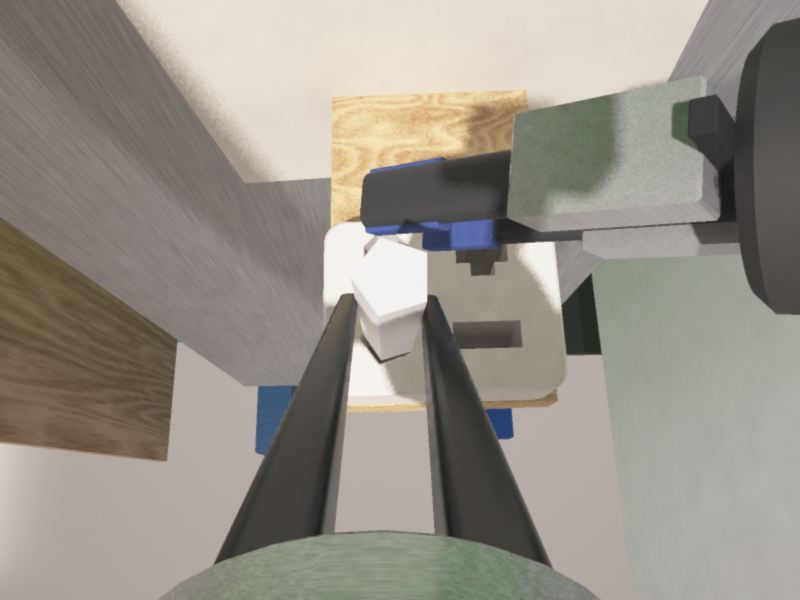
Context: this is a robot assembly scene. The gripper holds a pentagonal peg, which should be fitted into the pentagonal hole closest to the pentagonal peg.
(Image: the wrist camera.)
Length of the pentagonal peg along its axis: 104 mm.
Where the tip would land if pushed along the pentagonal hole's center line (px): [392, 350]
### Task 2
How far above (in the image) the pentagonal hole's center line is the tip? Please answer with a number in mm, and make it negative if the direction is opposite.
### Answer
-6.6
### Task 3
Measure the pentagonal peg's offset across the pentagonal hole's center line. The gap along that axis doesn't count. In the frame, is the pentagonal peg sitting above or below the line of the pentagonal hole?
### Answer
Below
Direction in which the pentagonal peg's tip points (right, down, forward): [-0.02, 0.21, 0.98]
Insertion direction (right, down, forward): [0.03, 0.30, 0.95]
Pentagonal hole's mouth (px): [387, 337]
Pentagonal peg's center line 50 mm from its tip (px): [391, 313]
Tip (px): [390, 335]
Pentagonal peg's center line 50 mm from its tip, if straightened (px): [384, 302]
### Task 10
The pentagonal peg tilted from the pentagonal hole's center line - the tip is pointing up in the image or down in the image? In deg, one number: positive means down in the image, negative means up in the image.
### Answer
-5
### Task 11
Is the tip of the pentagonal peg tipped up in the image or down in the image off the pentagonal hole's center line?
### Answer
Up
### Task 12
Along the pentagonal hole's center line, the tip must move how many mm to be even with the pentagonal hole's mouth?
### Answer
Unclear when looking along the axis: probably 18 to 49 mm. A look from the side would help.
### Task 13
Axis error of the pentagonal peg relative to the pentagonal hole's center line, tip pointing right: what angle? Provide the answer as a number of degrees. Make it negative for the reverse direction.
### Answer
-3
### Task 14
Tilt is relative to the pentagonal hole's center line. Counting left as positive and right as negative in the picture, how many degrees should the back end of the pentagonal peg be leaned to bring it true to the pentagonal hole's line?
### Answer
3°
